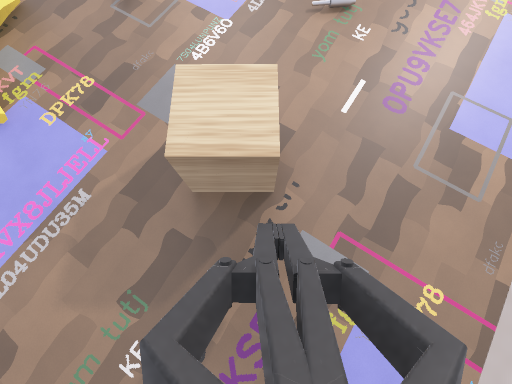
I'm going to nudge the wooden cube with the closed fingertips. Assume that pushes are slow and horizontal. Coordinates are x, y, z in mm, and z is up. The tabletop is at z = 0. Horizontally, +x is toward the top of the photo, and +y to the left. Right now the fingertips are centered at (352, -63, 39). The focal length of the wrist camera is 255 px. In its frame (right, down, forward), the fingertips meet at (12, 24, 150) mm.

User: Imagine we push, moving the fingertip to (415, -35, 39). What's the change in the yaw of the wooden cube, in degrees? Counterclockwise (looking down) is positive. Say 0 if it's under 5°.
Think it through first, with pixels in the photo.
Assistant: The push goes from (276, 233) to (231, 138).
In the photo, it goes mostly up.
The center of mass is at (230, 135). Projected to the push's height, it's at (229, 129).
The push's line passes through the center of mass.
Pushing up, through the center of mass, slides it with almost no turn.
Answer: 0

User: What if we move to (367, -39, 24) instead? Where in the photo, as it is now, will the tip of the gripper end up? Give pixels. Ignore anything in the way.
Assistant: (238, 213)

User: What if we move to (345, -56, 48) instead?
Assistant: (264, 242)
